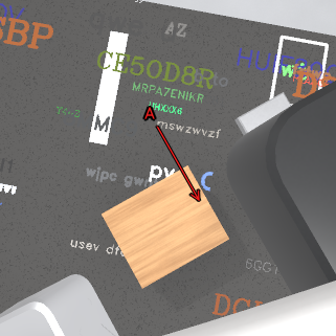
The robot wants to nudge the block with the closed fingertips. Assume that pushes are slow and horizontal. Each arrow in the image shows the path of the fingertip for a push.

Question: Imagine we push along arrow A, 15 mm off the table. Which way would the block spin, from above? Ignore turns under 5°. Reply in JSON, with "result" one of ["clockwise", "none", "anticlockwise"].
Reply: {"result": "clockwise"}
